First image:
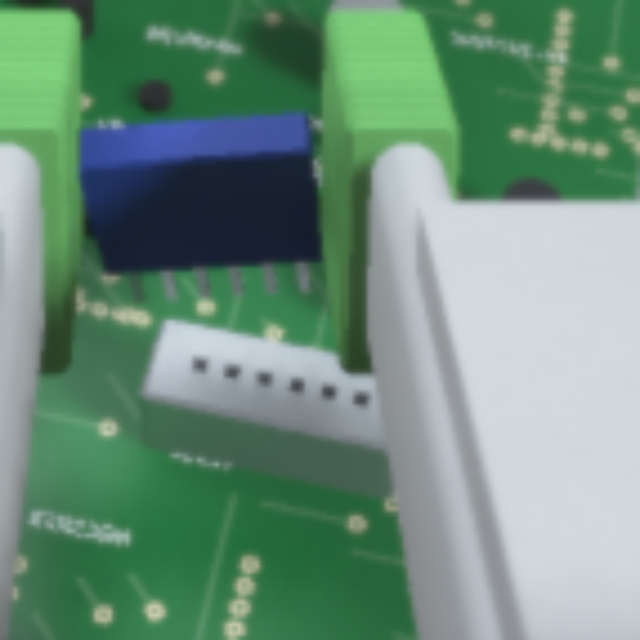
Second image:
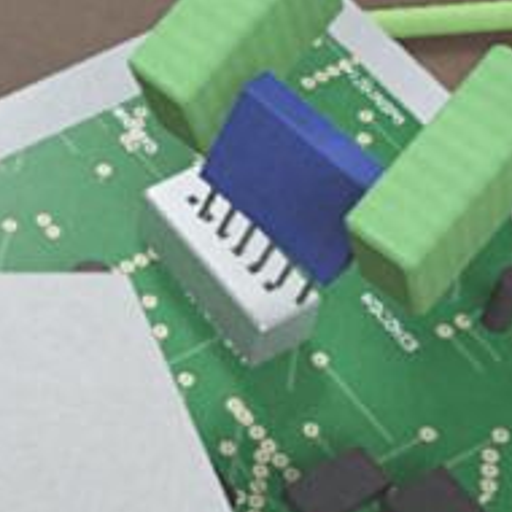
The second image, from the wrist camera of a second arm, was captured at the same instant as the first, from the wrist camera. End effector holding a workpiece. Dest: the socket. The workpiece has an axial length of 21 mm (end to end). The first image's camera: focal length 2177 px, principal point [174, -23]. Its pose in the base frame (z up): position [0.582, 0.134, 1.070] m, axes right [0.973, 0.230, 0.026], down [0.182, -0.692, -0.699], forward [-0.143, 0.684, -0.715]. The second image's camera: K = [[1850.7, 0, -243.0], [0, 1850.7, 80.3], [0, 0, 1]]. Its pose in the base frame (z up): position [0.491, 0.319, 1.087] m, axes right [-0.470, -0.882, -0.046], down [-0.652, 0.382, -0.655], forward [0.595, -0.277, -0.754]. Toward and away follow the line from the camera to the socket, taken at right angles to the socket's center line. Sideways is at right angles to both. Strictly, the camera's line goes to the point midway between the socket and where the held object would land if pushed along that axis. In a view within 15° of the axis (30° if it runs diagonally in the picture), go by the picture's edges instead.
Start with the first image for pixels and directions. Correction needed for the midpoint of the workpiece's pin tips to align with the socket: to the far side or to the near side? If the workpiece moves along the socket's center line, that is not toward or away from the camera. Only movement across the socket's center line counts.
near side

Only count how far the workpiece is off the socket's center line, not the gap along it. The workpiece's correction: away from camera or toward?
Toward the camera.

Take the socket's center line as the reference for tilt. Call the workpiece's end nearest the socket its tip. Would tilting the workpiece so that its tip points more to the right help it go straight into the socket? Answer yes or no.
no

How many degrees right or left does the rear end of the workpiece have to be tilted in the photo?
7.4° right.

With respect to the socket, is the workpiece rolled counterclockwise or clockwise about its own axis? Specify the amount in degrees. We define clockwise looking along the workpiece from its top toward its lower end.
13.4° counterclockwise

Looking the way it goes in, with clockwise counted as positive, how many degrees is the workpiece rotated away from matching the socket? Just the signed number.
-13.4

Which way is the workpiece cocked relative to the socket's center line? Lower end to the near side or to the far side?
far side

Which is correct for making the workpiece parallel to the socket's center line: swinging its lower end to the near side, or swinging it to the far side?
near side
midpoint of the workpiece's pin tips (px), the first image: [222, 292]
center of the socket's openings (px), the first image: [280, 381]
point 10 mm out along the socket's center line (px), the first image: [288, 305]
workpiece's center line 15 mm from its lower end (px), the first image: [201, 185]
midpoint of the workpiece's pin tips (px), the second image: [249, 258]
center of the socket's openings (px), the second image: [230, 242]
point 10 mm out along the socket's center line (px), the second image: [245, 183]
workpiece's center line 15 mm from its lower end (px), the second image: [301, 170]
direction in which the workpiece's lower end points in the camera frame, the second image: [-0.12, 0.62, 0.78]
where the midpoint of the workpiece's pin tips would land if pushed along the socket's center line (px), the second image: [240, 292]
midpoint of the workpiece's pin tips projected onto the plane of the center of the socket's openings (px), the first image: [218, 336]
